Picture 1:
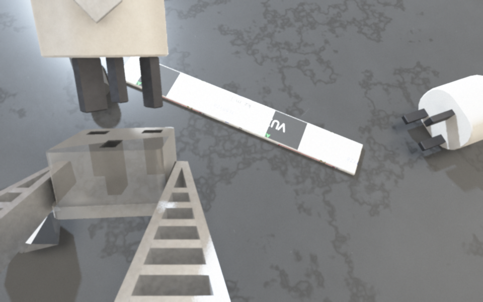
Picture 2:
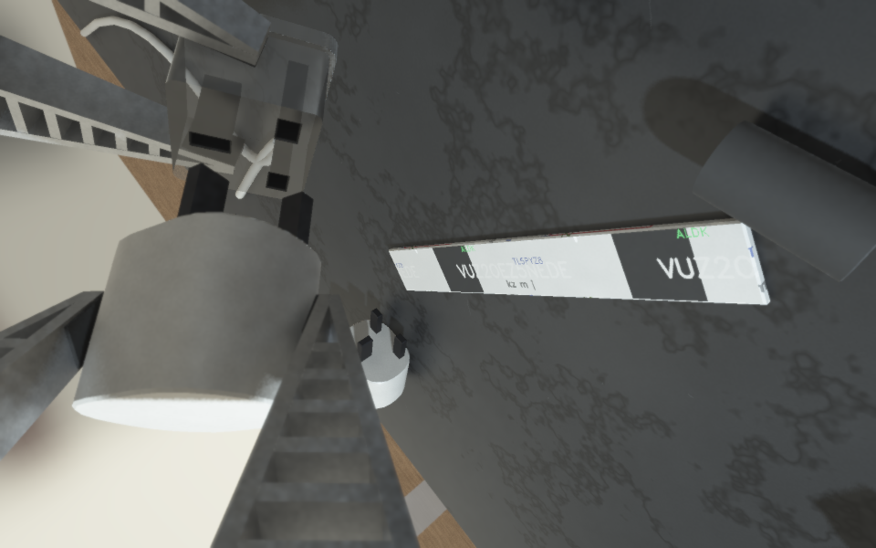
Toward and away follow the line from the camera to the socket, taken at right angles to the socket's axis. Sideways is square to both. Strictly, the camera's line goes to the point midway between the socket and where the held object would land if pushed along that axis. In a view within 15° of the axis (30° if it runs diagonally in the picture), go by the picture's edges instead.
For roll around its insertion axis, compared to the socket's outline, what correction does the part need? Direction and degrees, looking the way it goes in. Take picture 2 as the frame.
Counterclockwise 41°
